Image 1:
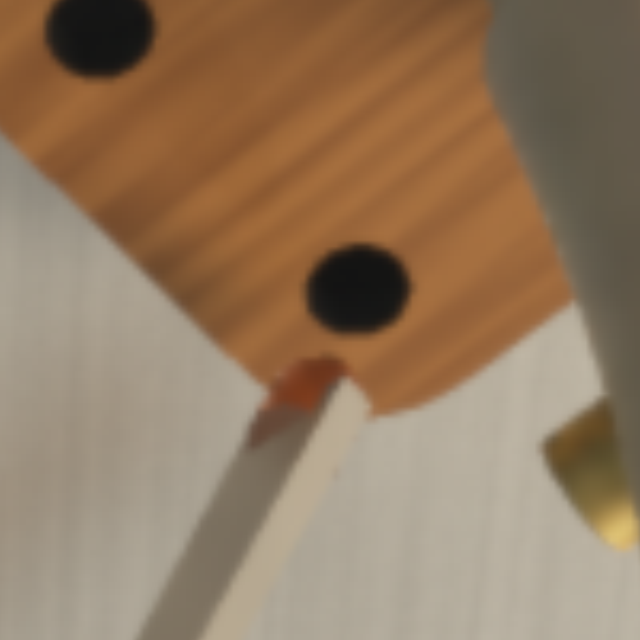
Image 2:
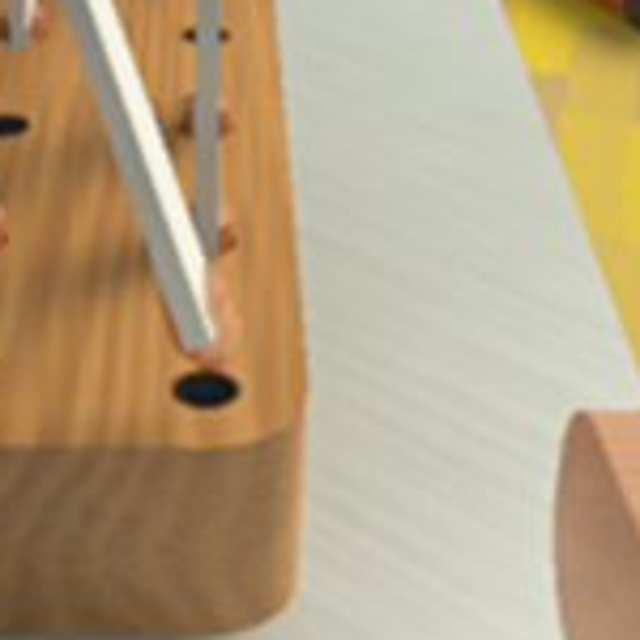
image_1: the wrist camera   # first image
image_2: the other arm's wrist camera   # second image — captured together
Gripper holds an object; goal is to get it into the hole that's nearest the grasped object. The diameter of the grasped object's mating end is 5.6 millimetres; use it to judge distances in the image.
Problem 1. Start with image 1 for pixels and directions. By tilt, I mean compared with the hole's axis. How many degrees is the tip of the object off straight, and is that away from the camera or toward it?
5.5°, away from the camera

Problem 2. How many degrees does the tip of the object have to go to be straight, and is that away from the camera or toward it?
5.5°, toward the camera

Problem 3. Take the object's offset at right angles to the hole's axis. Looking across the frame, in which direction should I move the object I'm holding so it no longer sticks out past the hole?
To the right.

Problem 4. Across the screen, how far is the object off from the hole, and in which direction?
2.4 mm to the left

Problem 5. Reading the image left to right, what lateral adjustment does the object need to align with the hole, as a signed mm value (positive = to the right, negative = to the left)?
+2.4 mm

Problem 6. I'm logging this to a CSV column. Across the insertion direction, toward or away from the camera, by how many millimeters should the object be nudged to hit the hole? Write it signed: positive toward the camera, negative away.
2.1

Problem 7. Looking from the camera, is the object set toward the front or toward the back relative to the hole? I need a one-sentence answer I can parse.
It is set toward the back.

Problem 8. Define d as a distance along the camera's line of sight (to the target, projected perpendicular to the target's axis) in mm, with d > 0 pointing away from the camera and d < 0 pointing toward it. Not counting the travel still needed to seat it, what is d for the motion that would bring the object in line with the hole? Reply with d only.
-2.1

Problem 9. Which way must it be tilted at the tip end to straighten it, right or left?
left

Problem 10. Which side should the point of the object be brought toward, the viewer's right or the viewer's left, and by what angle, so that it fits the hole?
The viewer's left, 19.6°

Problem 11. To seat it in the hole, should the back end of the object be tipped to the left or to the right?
right
